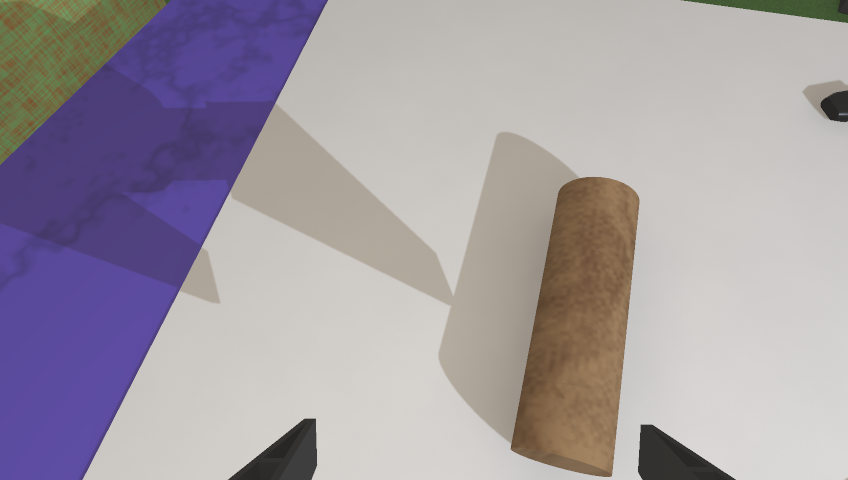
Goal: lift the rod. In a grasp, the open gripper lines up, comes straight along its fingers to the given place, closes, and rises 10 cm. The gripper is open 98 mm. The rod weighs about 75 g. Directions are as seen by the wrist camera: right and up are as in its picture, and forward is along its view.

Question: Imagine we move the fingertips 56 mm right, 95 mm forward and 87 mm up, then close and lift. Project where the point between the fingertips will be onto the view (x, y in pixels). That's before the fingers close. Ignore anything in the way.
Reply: (570, 190)

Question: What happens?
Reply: It's held firmly, and lifts cleanly.
